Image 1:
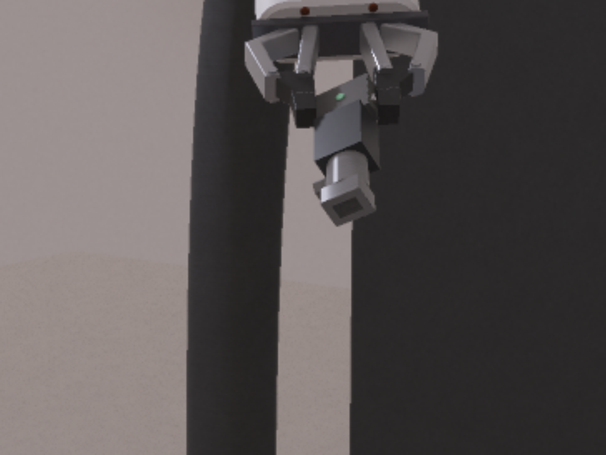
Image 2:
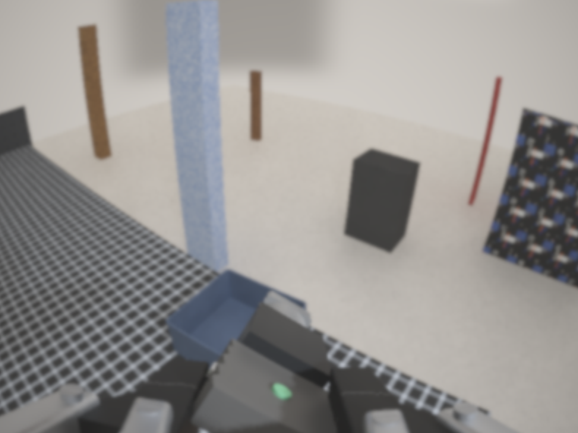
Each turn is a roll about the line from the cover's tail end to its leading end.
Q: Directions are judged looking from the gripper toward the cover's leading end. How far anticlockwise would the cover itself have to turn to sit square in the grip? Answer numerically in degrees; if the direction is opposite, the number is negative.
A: 28
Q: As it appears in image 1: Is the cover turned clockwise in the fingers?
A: no
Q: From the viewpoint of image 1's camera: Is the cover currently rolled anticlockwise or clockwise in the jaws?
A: anticlockwise
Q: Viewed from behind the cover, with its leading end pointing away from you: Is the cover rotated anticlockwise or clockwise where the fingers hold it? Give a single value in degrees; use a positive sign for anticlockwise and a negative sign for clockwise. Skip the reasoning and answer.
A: -28
